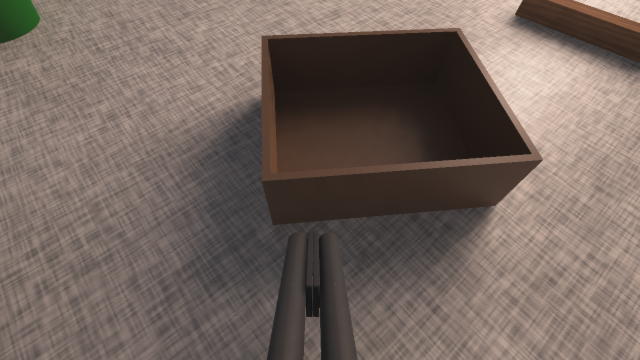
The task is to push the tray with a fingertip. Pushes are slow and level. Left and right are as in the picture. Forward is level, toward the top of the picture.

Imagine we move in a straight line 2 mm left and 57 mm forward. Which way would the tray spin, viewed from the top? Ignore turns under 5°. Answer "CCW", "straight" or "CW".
CW

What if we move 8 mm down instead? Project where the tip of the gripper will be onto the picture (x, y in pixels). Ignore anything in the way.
(313, 249)
